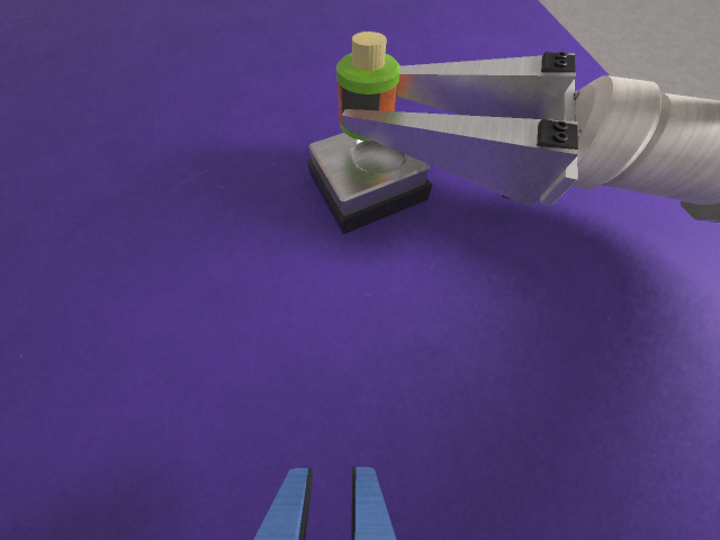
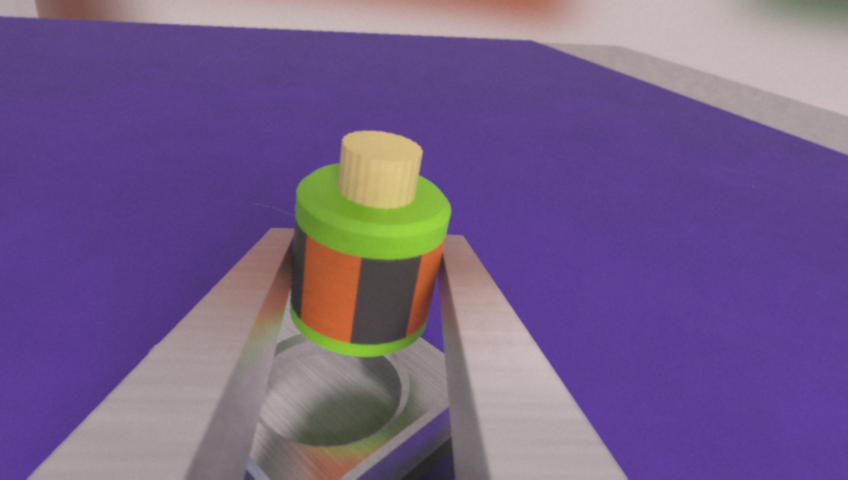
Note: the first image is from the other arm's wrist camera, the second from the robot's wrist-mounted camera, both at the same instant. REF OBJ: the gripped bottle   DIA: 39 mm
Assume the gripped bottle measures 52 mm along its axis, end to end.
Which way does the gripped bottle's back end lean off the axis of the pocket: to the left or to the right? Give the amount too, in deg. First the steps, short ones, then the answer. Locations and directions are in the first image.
Lower end at (366, 126)
50 mm back along its center line: (369, 42)
If it were straight, that would be at (366, 44)
The difference has a component of 2.2 px to the right
At about 1.76 px/mm, that's 2.2 / 1.76 = 1.2 mm
Its back end leans asin(1.2 / 50) = 1° that way, so its lower end points to the left
=> 1 degree right

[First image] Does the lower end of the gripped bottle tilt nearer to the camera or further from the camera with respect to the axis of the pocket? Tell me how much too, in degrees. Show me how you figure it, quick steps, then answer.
Lower end at (366, 126)
50 mm back along its center line: (369, 42)
If it were straight, that would be at (366, 44)
The difference has a component of 2.2 px further from the camera
At about 0.86 px/mm, that's 2.2 / 0.86 = 2.6 mm
Its back end leans asin(2.6 / 50) = 3° that way, so its lower end points nearer to the camera
=> 3 degrees nearer

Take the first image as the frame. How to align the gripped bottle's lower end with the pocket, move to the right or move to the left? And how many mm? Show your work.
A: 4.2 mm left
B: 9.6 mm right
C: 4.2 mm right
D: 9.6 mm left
Lower end at (366, 126), pocket at (378, 152)
Gap along the axis ≈ 14.7 mm
Pushed straight in, it lands at (366, 143)
Its miss has a component of 12.3 px to the left
Scale that way ≈ 1.28 px/mm
Offset = 12.3 / 1.28 = 9.6 mm
=> B

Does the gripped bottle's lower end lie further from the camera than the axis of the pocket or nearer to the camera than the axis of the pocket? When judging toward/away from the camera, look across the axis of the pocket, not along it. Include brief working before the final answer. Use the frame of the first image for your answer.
The first image: lower end at (366, 126), pocket at (378, 152)
The second image: lower end at (359, 314), pocket at (329, 381)
Let g be the gap along the axis, d the offset away from the first image's camera, and s the offset to the right in the first image
s ≈ -9.6 mm
In the first image it looks 17.4 mm out along the axis: 0.77 g + 0.63 d + 0.02 s = 17.4
In the second image it looks 7.5 mm across the axis (right is positive): 0.98 d + 0.21 s = 7.5
Solving: g = 14.9 mm, d = 9.7 mm
=> further
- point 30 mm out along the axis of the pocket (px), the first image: (380, 114)
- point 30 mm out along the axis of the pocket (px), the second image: (333, 293)
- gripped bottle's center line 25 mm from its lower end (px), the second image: (369, 240)
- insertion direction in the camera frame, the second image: [-0.11, 0.86, 0.49]
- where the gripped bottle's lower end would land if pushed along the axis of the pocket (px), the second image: (356, 353)

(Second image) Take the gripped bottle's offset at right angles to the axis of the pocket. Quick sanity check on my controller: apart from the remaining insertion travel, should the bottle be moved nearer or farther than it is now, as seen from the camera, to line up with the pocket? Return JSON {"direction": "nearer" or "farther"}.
{"direction": "nearer"}

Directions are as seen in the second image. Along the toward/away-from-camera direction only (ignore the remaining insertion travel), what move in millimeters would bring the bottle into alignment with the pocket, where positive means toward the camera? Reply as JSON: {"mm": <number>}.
{"mm": 11.6}
